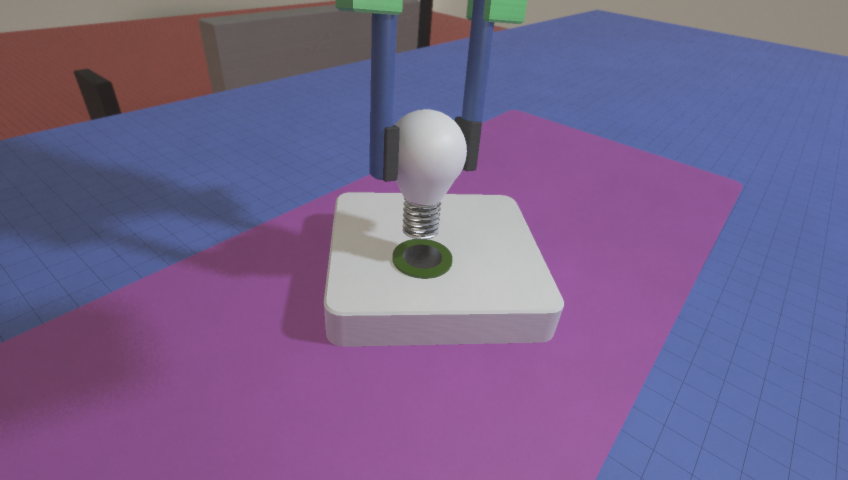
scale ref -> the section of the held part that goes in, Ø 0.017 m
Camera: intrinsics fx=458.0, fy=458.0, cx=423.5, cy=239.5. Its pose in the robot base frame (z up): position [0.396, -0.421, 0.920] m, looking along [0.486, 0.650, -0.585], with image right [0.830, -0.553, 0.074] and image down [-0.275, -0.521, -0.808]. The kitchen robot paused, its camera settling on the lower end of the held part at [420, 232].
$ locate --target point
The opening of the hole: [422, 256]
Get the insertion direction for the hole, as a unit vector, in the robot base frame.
[0.00, 0.00, -1.00]
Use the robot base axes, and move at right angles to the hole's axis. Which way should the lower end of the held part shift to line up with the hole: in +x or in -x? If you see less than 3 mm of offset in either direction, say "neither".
neither
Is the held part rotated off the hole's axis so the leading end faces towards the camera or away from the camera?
Towards
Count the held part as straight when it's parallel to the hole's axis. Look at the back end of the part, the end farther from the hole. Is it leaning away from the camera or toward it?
Away
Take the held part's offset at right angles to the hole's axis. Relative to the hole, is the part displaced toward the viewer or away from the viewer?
Away from the viewer
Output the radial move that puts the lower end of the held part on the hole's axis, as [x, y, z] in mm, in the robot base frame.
[0.8, -2.4, 0.0]
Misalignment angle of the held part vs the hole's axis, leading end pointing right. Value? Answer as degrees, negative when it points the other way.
1
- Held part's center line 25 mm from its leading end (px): [424, 179]
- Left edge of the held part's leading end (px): [403, 230]
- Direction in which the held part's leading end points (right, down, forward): [-0.07, 0.90, 0.44]
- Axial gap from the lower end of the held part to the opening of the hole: 0.0126 m
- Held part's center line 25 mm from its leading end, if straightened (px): [424, 184]
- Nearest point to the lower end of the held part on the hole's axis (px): [424, 234]
